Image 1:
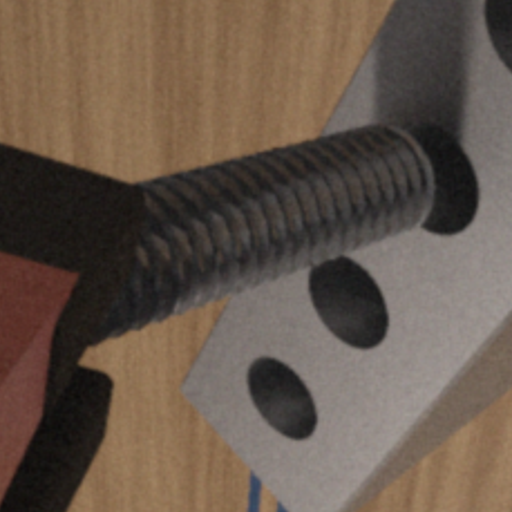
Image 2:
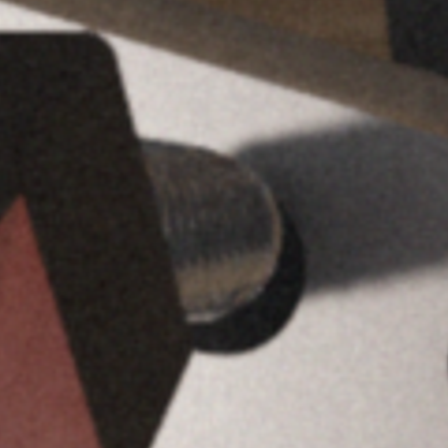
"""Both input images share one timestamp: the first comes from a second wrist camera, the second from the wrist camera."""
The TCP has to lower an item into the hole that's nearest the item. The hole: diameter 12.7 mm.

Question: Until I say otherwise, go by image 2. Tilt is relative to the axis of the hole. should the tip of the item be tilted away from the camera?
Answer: no
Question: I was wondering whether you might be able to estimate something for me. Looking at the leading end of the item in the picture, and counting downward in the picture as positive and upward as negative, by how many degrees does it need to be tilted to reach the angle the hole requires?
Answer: -3°
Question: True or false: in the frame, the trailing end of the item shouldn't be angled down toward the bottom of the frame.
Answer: False
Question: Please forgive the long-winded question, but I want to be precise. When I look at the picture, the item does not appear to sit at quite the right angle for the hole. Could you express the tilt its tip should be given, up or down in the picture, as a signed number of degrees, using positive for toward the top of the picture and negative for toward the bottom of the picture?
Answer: +3°
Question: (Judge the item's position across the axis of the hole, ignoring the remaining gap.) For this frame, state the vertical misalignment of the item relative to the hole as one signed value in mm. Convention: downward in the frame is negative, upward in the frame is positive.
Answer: +2 mm
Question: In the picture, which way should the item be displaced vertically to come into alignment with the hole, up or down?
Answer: Down
